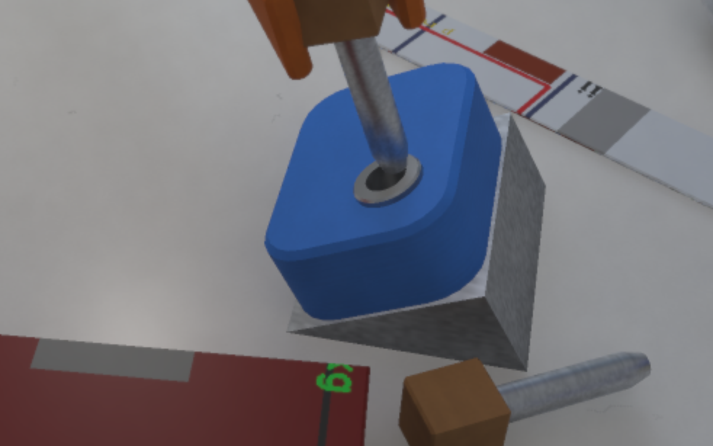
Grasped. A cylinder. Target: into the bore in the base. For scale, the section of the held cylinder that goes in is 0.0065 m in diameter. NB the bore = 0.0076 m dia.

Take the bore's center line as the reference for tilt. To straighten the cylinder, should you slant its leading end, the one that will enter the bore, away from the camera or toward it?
toward
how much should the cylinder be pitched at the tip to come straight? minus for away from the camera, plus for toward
+3°
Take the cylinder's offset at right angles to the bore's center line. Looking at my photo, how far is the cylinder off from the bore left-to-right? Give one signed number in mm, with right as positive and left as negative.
+2 mm
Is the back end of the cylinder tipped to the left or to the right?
right
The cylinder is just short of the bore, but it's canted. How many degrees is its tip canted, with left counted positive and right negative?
+7°
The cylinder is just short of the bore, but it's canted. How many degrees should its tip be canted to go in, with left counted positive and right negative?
-7°
